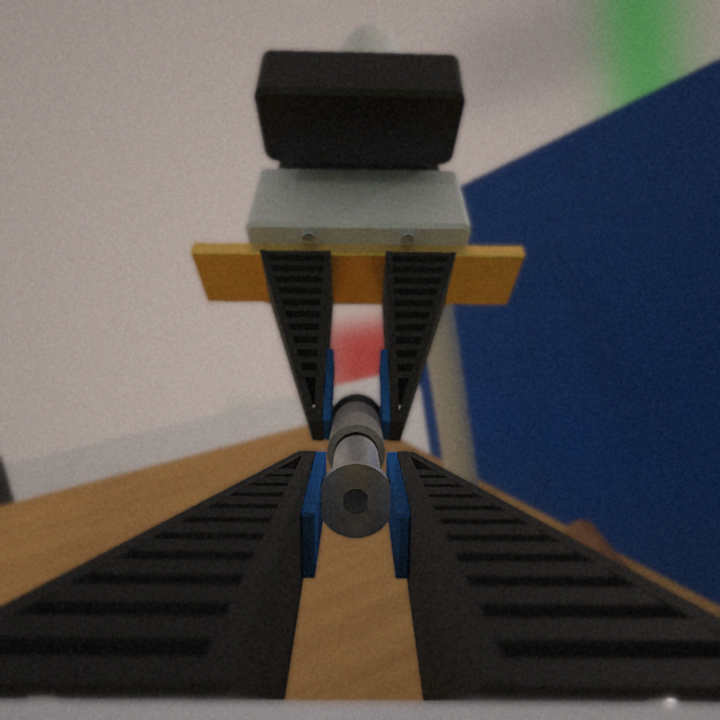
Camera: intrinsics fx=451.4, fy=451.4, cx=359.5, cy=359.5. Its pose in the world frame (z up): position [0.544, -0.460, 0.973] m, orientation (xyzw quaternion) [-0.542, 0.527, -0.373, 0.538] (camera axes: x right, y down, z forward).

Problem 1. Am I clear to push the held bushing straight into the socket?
Yes. It's lined up and straight, so slide it straight in.
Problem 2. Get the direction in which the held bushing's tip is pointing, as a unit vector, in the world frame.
[0.98, 0.18, -0.04]
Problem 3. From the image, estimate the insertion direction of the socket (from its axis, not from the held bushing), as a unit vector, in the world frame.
[0.98, 0.18, -0.04]
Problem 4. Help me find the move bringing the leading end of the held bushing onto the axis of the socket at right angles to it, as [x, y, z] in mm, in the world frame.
[0.0, 0.0, 0.0]
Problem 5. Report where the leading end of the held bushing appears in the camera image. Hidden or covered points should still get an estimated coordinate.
(356, 456)
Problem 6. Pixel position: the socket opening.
(356, 453)
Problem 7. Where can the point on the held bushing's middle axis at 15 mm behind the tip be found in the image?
(356, 480)
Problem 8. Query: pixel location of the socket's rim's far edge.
(356, 474)
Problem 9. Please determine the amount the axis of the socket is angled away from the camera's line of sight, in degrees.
17 degrees
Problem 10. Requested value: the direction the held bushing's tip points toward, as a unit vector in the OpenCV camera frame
[-0.01, -0.10, 0.99]
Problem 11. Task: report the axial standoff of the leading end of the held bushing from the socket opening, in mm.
3 mm
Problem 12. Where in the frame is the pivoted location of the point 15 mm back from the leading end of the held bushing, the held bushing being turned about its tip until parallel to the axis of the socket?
(356, 479)
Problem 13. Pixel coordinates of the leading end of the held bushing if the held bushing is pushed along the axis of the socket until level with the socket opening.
(356, 453)
